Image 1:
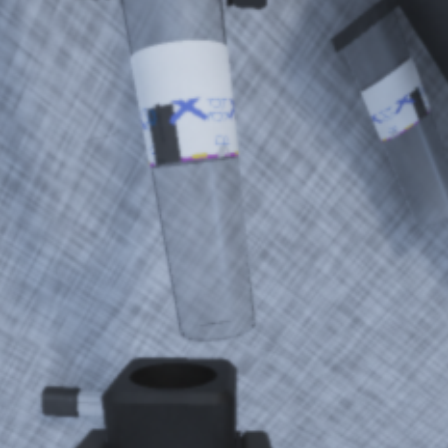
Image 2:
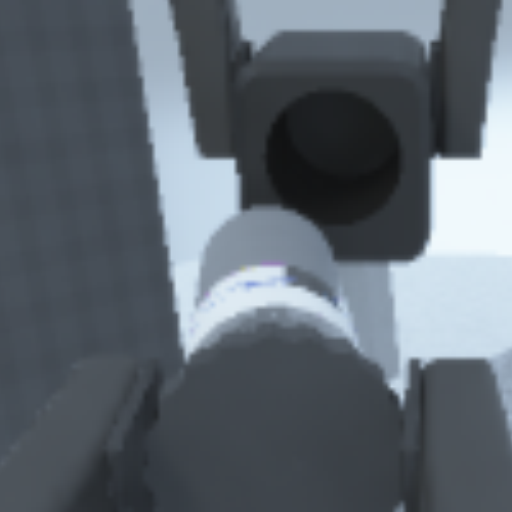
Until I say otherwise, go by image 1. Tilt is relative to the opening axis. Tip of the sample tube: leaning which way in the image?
Right

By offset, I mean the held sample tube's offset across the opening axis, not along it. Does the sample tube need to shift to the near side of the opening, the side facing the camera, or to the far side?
near

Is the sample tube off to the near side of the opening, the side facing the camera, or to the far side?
far

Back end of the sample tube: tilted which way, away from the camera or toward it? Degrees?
Toward the camera, 3°

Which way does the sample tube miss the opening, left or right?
right

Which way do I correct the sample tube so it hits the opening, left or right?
left

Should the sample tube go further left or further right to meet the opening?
left
